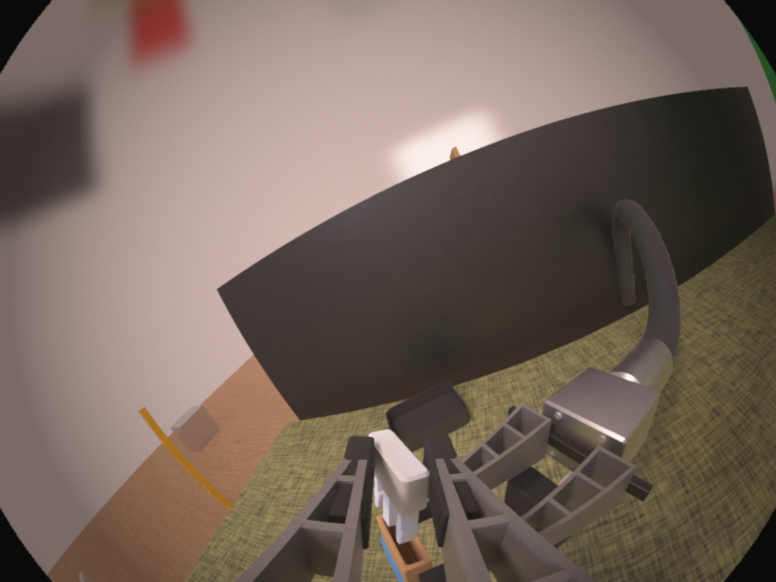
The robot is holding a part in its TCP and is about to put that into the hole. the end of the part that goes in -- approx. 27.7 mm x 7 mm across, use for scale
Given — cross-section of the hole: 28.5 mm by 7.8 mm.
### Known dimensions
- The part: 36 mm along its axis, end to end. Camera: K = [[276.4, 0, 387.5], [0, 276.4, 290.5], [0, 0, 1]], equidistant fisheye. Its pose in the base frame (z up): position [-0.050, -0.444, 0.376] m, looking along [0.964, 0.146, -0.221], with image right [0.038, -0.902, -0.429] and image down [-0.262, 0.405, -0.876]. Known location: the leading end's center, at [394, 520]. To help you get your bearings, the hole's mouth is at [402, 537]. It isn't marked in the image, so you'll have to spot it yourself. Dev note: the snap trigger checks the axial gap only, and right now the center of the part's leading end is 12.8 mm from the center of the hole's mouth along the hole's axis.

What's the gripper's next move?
Swing the part's rear end 9 deg left and 7 deg to the near side, pivoting on its leading end. Roll it 3 deg clockwise, as seen from its rear end. Shift the part 1.4 mm right and 1.9 mm to the near side. Then guide it straight in.
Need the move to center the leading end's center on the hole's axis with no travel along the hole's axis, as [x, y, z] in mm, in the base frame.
[-1.6, -1.7, -0.4]
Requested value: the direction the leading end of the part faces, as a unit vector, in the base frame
[-0.25, 0.41, -0.88]
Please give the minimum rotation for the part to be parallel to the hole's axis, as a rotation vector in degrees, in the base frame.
[-7, -9, -2]
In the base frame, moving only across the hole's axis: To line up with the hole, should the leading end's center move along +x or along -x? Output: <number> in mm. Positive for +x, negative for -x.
-1.6
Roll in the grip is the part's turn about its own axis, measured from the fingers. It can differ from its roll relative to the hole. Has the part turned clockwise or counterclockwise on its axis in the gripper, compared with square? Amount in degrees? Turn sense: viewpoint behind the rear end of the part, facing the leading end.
22 deg counterclockwise
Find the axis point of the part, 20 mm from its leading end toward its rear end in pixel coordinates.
[395, 486]
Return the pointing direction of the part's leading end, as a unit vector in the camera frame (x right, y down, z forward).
[0.00, 1.00, 0.01]
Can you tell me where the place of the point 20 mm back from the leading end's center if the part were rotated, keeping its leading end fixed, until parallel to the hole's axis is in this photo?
[387, 491]
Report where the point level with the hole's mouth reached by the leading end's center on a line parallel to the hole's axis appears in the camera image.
[397, 535]
